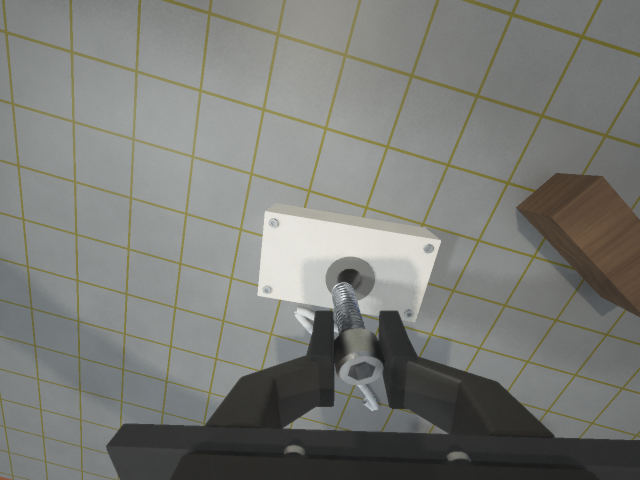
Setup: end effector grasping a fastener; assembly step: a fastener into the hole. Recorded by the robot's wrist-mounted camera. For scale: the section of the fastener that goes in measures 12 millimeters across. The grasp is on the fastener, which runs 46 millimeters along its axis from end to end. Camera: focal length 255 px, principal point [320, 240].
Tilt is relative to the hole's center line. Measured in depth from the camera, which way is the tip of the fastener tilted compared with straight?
Toward the camera

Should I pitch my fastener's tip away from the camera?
Yes.
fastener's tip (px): [342, 291]
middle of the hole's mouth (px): [350, 280]
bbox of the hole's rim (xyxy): [338, 269, 362, 290]
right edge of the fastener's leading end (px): [353, 289]
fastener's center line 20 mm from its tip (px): [349, 319]
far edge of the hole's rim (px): [350, 290]
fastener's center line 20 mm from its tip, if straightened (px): [343, 312]
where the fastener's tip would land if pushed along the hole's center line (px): [342, 280]
